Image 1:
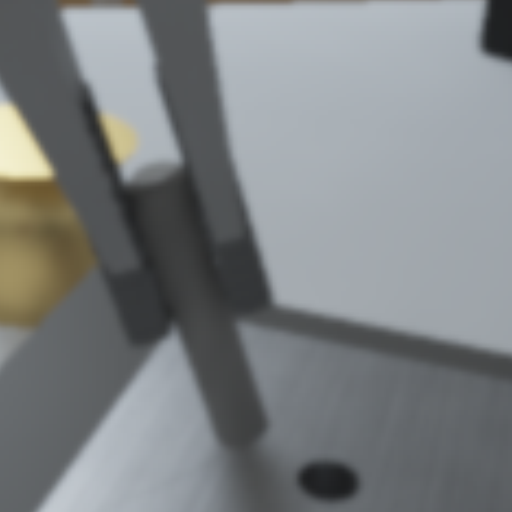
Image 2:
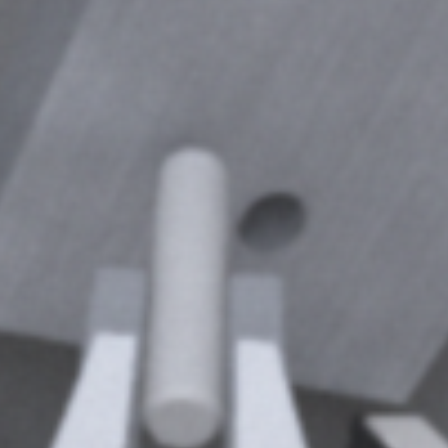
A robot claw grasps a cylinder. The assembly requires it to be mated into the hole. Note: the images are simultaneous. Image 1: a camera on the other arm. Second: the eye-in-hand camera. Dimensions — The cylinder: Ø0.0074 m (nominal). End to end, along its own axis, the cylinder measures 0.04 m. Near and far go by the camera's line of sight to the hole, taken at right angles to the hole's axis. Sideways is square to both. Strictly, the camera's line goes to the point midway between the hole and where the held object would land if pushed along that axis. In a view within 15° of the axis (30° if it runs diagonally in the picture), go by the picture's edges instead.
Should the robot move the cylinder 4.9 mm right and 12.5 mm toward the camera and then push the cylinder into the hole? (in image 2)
Not yet. That move goes the wrong way. Tilt the cylinder's tail end 16 degrees right and 10 degrees away from the camera, pivoting on its tip. Move the cylinder 4.9 mm right and 12.5 mm away from the camera. Then push it straight in.
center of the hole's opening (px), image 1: (328, 480)
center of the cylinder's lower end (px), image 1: (243, 434)
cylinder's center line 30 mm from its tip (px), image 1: (178, 244)
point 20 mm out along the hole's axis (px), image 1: (345, 350)
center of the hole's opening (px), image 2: (272, 223)
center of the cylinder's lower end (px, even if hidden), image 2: (193, 174)
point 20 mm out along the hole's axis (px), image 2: (337, 330)
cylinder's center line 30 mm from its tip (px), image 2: (185, 351)
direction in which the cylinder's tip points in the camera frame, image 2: [0.02, -0.61, 0.79]
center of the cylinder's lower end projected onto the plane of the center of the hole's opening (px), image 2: (190, 169)
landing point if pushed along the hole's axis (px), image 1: (243, 440)
